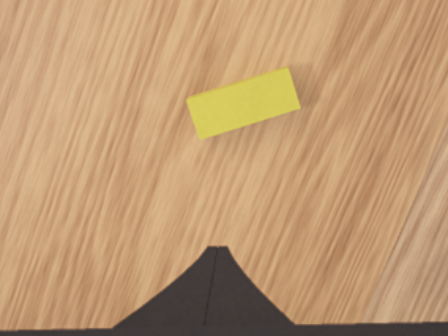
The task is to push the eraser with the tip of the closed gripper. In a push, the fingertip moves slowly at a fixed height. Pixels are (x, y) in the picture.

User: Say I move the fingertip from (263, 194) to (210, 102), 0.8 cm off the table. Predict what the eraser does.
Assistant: It slides, and turns clockwise by about 35° (seen from above).
